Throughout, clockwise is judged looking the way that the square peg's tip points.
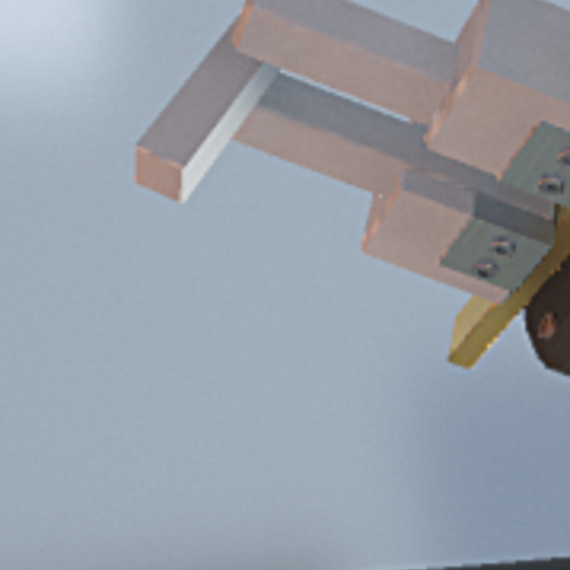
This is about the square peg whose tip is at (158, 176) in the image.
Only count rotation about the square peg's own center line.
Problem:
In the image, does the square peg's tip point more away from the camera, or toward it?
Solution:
toward
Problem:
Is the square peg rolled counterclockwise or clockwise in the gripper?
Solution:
clockwise
